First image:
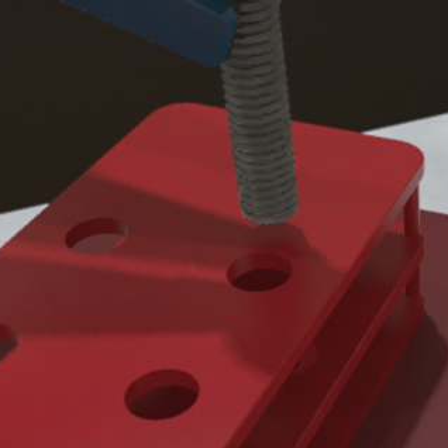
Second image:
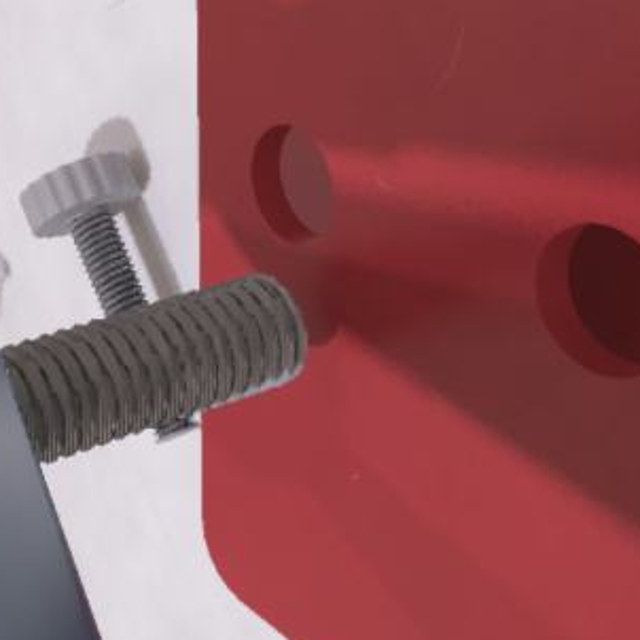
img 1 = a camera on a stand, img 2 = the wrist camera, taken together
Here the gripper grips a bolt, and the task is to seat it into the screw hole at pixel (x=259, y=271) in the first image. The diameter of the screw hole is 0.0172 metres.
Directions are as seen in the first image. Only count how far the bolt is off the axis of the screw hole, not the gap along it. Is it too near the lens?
No

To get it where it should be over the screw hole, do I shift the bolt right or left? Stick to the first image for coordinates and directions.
left

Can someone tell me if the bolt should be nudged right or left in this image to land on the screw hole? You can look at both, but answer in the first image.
It should be nudged left.
